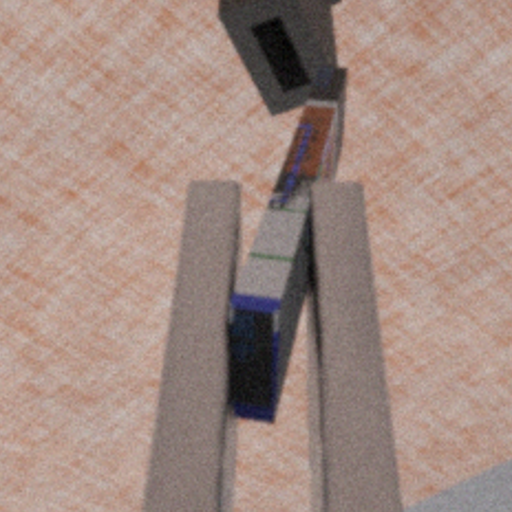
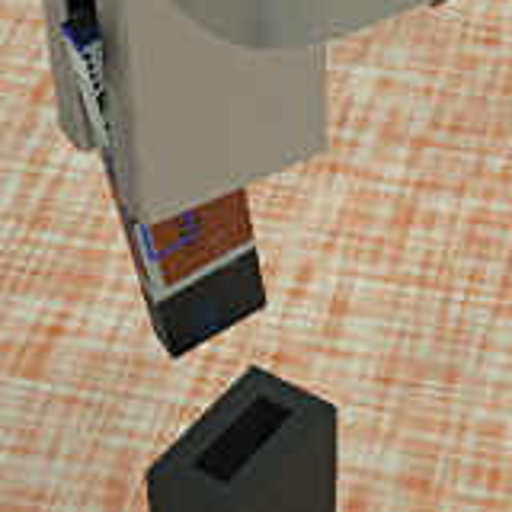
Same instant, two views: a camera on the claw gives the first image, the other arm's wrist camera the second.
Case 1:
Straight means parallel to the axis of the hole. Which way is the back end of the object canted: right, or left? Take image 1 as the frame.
It's canted left.

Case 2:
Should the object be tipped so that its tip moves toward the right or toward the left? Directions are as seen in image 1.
Its tip should move toward the left.

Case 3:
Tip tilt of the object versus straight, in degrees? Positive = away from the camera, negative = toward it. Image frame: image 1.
+13°

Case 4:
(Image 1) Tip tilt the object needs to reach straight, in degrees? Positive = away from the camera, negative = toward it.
-13°

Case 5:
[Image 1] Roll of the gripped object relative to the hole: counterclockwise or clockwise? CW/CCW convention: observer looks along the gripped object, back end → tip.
Clockwise

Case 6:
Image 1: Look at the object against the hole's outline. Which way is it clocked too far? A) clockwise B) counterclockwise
A
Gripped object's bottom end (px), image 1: [331, 106]
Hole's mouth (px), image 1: [281, 55]
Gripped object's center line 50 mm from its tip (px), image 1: [278, 280]
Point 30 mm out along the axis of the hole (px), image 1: [282, 162]
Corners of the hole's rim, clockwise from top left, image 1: [249, 27], [279, 15], [312, 83], [283, 93]
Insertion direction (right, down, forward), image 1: [-0.01, -0.60, 0.80]
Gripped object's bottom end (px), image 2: [212, 321]
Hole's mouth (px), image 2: [243, 438]
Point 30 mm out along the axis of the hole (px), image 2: [236, 273]
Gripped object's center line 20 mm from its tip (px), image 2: [191, 238]
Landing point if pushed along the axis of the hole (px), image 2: [216, 397]
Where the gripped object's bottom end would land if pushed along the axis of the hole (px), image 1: [327, 59]

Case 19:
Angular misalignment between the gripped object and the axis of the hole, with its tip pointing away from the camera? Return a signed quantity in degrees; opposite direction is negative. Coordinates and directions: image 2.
15

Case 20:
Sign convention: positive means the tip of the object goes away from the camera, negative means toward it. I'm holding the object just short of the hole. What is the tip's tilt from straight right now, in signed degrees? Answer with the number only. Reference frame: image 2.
15
